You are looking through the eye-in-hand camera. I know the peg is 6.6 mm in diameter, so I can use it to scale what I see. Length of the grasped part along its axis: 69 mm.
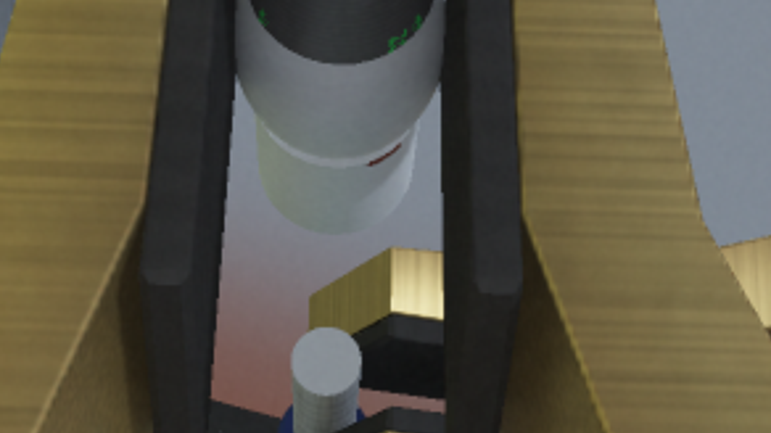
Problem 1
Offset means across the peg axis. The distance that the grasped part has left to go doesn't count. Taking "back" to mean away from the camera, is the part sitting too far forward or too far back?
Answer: too far back

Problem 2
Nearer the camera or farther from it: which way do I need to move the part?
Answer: Nearer the camera.

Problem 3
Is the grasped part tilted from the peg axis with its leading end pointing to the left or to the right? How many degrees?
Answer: 0°
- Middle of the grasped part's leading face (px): (335, 162)
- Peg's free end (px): (326, 361)
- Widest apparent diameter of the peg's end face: 70 px
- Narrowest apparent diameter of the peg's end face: 68 px
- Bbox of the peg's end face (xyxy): [291, 327, 361, 395]
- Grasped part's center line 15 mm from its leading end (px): (338, 83)
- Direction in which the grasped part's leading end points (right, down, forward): [-0.05, 0.41, 0.91]
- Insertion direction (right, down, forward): [-0.06, 0.41, 0.91]
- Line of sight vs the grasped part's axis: 21°
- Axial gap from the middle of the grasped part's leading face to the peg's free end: 44 mm
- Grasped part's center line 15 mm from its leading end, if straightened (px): (338, 83)
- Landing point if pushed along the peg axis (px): (330, 326)
